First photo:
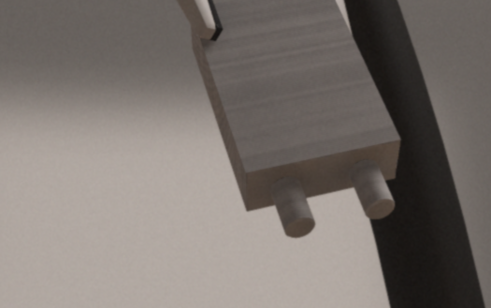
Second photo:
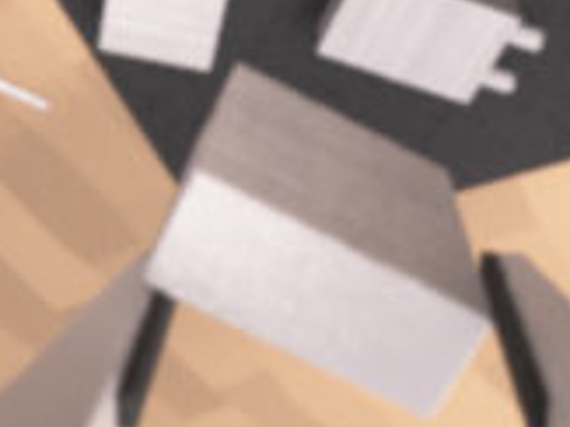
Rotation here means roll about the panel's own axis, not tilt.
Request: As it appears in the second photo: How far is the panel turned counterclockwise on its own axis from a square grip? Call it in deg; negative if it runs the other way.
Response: -28
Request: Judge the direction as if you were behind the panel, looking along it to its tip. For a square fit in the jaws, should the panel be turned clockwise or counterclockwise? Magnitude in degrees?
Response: counterclockwise, 28°
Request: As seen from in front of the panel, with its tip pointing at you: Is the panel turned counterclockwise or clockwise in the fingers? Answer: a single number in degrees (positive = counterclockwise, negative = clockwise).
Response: +28
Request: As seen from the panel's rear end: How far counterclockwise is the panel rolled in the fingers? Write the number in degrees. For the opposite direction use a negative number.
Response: -28
